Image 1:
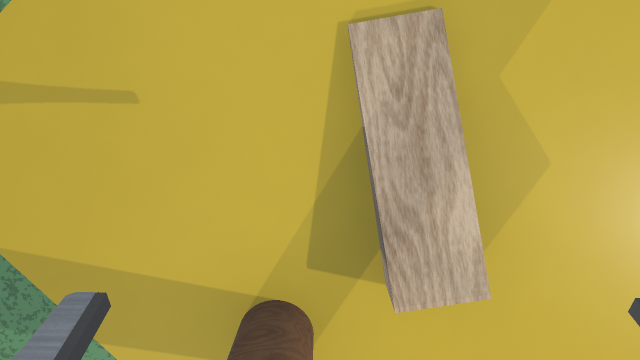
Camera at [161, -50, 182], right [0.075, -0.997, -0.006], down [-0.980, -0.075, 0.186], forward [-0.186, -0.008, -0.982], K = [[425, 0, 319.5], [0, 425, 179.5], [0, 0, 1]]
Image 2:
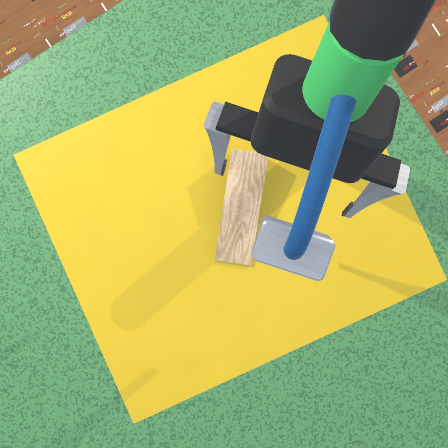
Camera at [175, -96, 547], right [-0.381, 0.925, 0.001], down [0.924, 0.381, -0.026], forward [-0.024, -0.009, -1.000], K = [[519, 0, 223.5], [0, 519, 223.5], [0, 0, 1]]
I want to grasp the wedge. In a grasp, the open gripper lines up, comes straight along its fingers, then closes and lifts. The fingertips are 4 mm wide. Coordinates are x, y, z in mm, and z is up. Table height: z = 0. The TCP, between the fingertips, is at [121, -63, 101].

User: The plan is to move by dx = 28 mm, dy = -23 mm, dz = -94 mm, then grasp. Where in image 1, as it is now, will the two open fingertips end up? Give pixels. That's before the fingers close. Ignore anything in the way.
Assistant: [276, 134] and [536, 136]

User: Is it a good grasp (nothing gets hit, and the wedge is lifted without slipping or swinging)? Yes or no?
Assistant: Yes

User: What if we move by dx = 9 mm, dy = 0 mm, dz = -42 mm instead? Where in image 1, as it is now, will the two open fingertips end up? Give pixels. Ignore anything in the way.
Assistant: [178, 206] and [536, 210]

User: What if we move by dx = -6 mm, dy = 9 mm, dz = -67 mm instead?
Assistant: [175, 226] and [469, 229]
